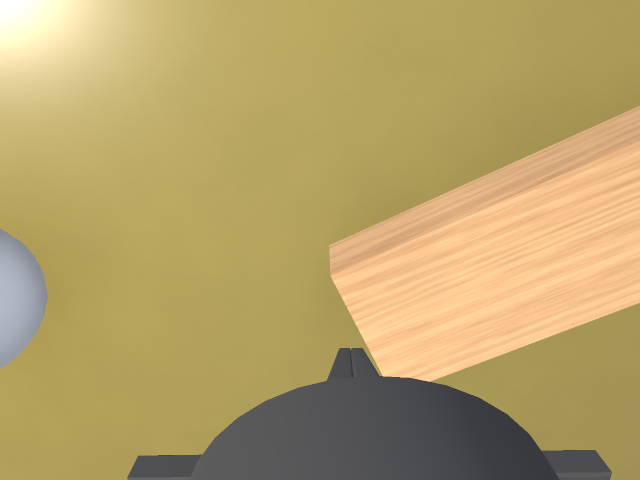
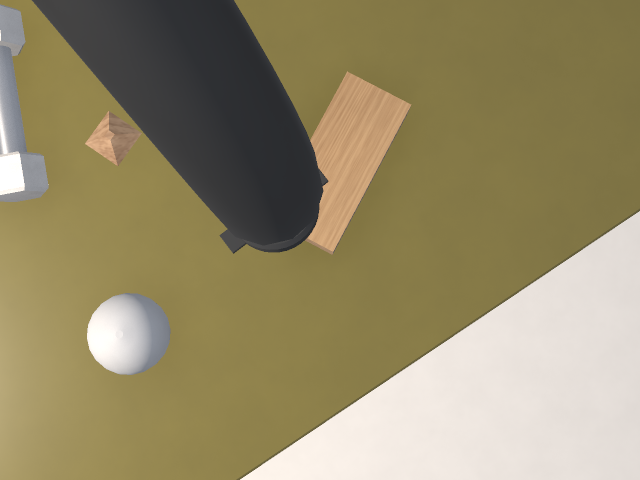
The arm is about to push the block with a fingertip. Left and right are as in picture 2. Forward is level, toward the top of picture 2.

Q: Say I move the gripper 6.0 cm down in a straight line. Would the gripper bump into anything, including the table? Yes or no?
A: Yes
